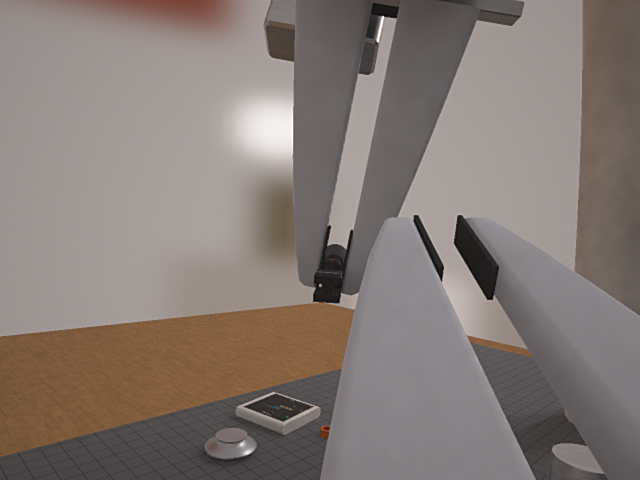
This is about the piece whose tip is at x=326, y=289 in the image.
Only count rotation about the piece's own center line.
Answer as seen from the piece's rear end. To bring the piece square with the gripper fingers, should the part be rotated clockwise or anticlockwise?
anticlockwise
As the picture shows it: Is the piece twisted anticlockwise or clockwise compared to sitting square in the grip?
anticlockwise
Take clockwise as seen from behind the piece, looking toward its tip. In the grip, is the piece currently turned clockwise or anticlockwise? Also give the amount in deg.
clockwise, 8°
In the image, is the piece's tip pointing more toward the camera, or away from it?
toward
